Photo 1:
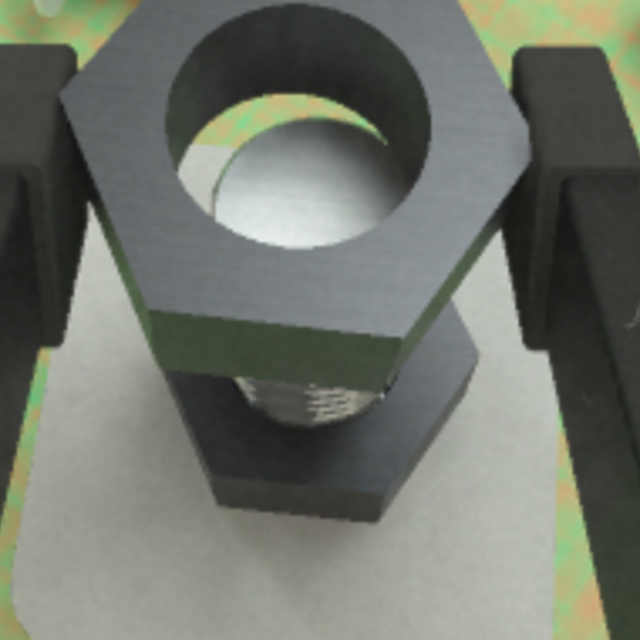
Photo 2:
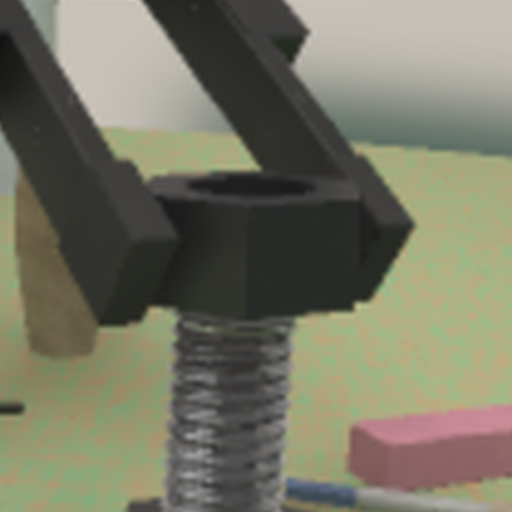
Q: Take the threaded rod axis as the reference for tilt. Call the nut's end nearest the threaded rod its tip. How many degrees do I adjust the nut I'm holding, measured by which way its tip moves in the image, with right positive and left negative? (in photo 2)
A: -2.5°
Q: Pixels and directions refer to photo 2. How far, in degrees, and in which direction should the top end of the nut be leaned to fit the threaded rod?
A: 2.5° to the right
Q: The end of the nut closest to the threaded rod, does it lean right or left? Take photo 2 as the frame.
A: It leans right.
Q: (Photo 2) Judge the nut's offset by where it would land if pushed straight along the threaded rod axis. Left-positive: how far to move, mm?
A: 2 mm
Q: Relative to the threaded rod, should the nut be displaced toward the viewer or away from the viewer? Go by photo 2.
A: Toward the viewer
